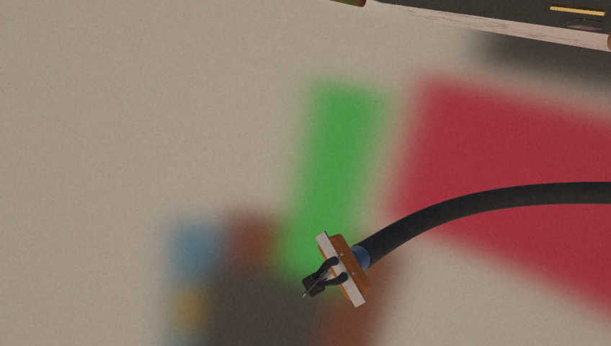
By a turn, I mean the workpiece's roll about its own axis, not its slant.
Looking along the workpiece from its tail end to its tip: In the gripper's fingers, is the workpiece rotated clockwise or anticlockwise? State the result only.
Clockwise
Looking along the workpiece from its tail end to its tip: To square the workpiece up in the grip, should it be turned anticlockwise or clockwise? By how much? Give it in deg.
Anticlockwise, 16°
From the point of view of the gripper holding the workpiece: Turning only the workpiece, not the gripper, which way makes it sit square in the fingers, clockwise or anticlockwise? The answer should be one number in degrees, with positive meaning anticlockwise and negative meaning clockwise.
16
